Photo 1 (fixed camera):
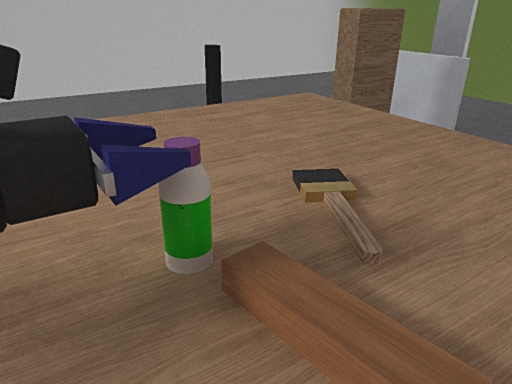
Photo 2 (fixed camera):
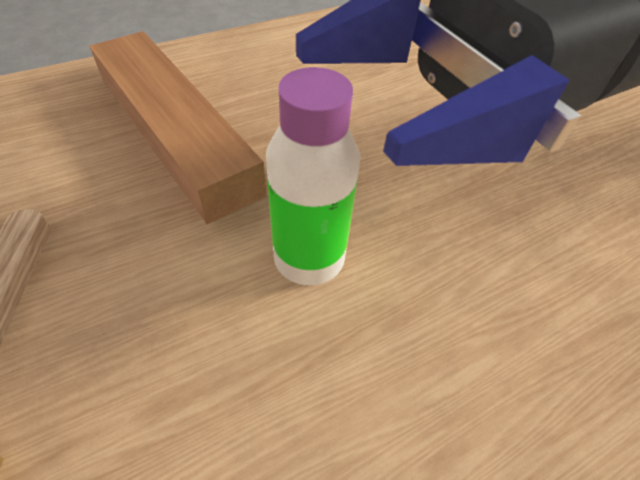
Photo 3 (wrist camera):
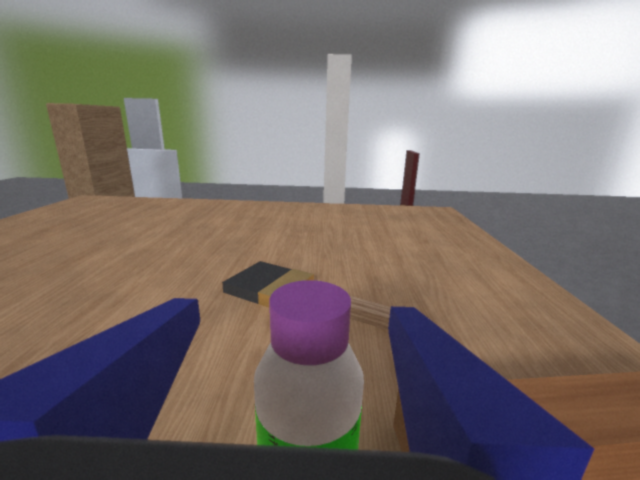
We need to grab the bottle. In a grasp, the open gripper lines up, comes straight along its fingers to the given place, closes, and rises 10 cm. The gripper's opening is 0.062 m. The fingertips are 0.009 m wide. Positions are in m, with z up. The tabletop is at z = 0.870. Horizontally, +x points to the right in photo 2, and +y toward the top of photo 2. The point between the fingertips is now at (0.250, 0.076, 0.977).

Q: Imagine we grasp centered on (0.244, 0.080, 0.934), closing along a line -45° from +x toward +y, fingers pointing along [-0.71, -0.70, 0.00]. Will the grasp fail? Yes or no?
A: No
